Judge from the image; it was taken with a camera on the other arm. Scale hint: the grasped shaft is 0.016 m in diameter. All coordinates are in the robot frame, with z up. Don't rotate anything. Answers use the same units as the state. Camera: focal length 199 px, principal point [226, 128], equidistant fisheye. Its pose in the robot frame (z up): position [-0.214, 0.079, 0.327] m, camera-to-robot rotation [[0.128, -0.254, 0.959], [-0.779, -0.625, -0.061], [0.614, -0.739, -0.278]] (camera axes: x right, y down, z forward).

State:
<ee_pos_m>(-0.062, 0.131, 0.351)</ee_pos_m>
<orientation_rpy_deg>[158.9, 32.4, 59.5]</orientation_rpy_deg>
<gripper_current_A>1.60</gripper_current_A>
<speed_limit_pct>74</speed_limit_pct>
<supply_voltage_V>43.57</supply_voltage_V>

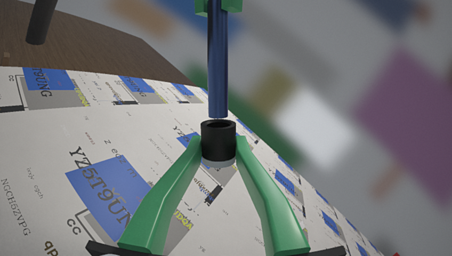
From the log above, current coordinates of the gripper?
(-0.062, 0.131, 0.351)
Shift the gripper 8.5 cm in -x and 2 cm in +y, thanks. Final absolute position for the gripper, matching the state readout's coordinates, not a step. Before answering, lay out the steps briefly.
Now at (-0.062, 0.131, 0.351)
Move by (-0.085, 0.020, 0.000)
x: -0.062 - 0.085 = -0.147
y: 0.131 + 0.020 = 0.151
z: 0.351 + 0.000 = 0.351
So: (-0.147, 0.151, 0.351)
